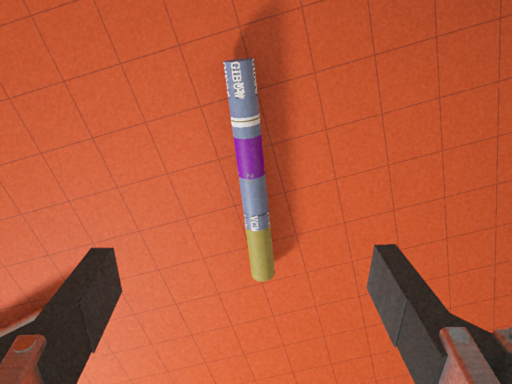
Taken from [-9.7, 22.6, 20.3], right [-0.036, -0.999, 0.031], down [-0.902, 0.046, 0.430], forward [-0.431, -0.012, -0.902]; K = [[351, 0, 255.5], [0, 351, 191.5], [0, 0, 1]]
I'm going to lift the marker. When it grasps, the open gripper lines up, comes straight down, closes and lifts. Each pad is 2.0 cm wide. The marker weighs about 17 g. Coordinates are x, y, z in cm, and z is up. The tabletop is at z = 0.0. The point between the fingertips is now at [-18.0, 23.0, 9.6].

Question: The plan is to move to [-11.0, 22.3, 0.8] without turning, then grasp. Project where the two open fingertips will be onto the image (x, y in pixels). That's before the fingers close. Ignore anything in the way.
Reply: [160, 51] and [343, 53]

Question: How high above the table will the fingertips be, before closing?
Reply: 0.8 cm

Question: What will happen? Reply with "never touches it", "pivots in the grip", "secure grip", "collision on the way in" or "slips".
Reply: secure grip

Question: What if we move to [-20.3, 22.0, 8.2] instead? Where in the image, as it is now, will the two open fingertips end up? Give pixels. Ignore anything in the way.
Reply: [162, 290] and [376, 287]

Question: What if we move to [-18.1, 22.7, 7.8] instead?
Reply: [140, 246] and [364, 243]

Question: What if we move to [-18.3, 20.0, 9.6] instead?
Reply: [200, 271] and [447, 268]

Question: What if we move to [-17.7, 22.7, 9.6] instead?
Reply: [126, 264] and [379, 261]

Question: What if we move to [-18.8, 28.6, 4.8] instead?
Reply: [41, 229] and [230, 227]

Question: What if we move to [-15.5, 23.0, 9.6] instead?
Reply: [103, 211] and [377, 209]

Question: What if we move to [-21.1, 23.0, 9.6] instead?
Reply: [134, 331] and [362, 327]

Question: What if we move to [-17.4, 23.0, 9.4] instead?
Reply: [117, 254] and [369, 251]
